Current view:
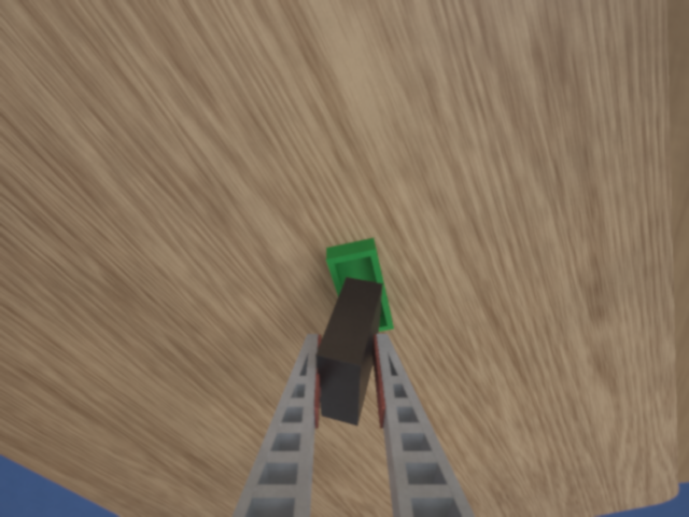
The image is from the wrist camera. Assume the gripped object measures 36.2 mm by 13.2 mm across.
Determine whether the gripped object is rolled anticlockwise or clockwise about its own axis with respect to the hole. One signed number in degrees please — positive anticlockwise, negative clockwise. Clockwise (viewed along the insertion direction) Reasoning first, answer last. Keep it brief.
Across its leading end, its midline runs from (346, 310) to (379, 317)
Matched to the hole, that would run from (346, 313) to (379, 314)
So it's rolled about 14° clockwise
Answer: -14
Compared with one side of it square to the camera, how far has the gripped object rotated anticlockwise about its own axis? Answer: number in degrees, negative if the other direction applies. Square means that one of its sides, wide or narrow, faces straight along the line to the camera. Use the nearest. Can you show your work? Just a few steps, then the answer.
Across its leading end, its midline runs from (346, 310) to (379, 317)
Square to the camera, that would run from (346, 308) to (379, 319)
So it's rolled about 9° anticlockwise
Answer: 9
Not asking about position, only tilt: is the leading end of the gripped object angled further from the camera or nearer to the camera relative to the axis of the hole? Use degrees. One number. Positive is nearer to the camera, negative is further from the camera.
5
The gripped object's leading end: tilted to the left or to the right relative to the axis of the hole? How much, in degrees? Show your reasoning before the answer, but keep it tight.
Leading end at (362, 314)
30 mm back along its center line: (341, 383)
If it were straight, that would be at (368, 379)
The difference has a component of 27.3 px to the left
At about 3.15 px/mm, that's 27.3 / 3.15 = 8.7 mm
Its rear end leans asin(8.7 / 30) = 17° that way, so its leading end points to the right
Answer: Right, 17 deg
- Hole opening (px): (362, 296)
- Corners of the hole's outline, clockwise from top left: (333, 263), (370, 256), (387, 326), (355, 332)
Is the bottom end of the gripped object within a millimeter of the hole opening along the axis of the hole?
No
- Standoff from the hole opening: 10.5 mm
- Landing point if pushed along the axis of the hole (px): (361, 296)
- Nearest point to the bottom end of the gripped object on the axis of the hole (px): (363, 314)
